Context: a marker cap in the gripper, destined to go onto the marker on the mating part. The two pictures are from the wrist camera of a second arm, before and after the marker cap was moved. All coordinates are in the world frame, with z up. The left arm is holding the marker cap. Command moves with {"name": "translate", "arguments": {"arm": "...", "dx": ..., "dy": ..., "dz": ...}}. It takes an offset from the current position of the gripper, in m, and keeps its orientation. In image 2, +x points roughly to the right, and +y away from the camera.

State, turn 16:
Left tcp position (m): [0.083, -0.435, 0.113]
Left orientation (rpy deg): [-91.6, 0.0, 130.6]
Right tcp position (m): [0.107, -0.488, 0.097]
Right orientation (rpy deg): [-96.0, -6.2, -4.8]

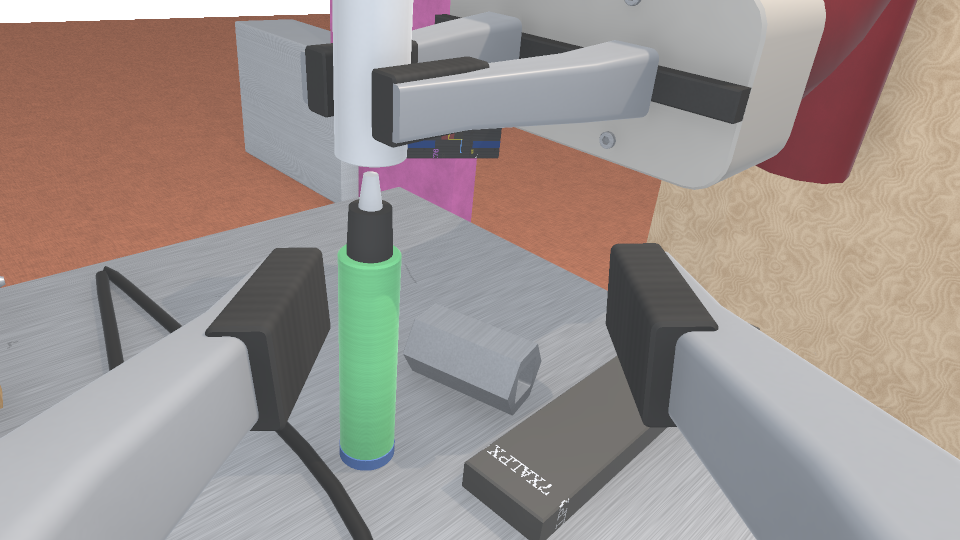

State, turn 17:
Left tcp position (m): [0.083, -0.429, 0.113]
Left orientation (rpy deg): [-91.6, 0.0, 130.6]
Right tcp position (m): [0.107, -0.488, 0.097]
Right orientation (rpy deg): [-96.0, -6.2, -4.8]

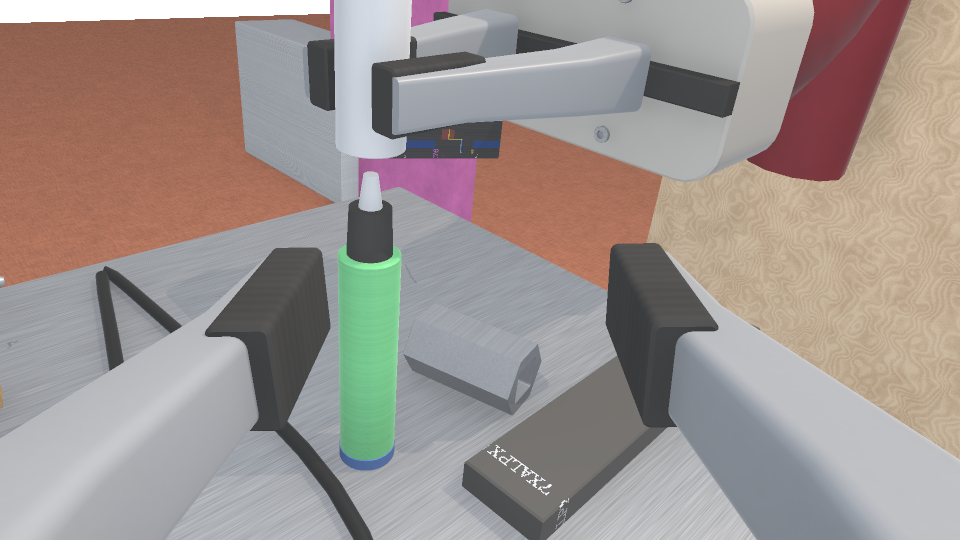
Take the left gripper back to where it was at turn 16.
{"name": "translate", "arguments": {"arm": "left", "dx": 0.000, "dy": -0.006, "dz": 0.000}}
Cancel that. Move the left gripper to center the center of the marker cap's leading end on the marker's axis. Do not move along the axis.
{"name": "translate", "arguments": {"arm": "left", "dx": 0.000, "dy": 0.000, "dz": 0.000}}
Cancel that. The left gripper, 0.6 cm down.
{"name": "translate", "arguments": {"arm": "left", "dx": 0.000, "dy": 0.000, "dz": -0.006}}
